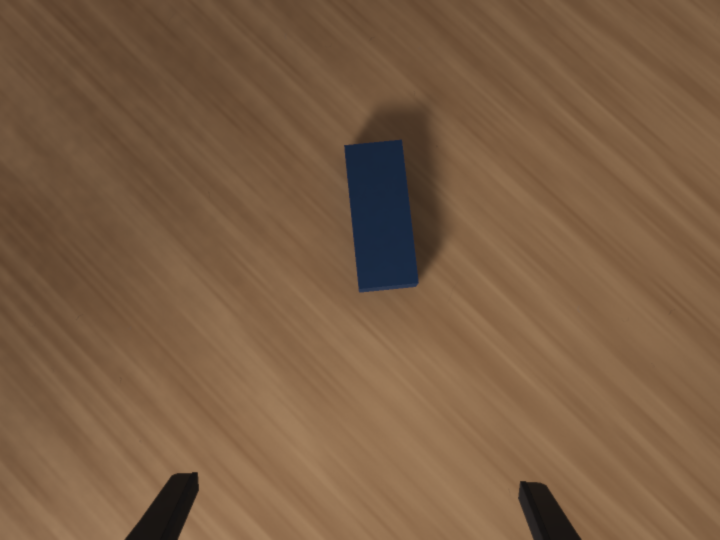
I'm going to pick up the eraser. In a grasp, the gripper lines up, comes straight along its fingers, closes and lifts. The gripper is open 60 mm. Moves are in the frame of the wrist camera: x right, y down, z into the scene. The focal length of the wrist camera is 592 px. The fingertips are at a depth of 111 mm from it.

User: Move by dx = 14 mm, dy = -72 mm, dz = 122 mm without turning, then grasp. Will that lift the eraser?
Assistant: No.

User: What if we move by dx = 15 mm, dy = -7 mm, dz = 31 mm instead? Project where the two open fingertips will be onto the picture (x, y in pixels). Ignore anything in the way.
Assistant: (296, 407) and (546, 413)

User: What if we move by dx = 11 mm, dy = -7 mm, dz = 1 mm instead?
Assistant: (261, 439) and (577, 447)

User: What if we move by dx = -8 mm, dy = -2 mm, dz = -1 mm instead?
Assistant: (152, 470) and (473, 478)

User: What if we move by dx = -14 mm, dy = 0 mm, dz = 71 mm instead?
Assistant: (214, 398) and (410, 403)

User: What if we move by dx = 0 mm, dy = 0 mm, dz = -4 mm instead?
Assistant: (192, 488) and (524, 497)

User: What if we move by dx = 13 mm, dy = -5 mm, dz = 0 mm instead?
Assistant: (268, 452) and (588, 460)
